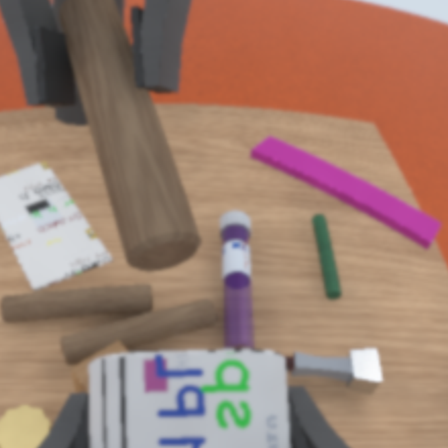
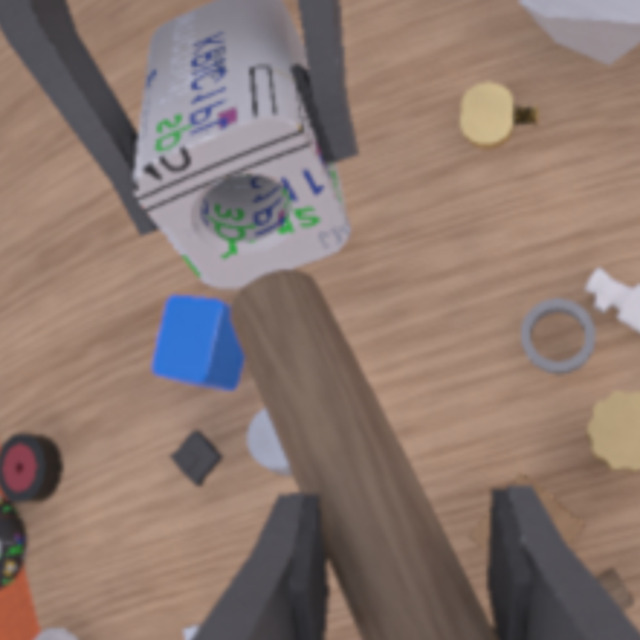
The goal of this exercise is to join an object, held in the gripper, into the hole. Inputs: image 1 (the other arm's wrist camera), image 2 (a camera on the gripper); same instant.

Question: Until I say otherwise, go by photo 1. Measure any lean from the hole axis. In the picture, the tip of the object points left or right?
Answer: right

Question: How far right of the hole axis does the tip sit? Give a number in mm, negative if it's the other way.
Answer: -4

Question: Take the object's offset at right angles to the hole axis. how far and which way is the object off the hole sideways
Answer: 4 mm left

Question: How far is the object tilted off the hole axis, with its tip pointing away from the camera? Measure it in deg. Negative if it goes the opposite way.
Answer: -0.4

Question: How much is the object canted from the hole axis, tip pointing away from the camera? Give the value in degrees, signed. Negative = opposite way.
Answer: -0.4
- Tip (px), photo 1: (165, 256)
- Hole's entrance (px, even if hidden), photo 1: (188, 373)
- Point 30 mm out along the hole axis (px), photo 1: (183, 250)
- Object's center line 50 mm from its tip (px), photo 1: (118, 104)
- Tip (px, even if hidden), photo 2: (273, 300)
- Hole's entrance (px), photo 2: (245, 215)
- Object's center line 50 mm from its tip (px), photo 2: (368, 507)
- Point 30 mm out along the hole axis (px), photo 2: (254, 314)
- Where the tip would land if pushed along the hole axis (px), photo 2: (263, 207)
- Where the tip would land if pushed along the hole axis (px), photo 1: (169, 374)

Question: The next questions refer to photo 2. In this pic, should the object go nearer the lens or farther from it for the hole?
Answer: Farther

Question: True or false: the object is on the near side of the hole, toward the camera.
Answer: True

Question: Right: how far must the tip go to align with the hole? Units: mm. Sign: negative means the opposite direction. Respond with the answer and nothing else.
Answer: -4

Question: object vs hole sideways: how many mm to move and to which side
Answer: 4 mm, left
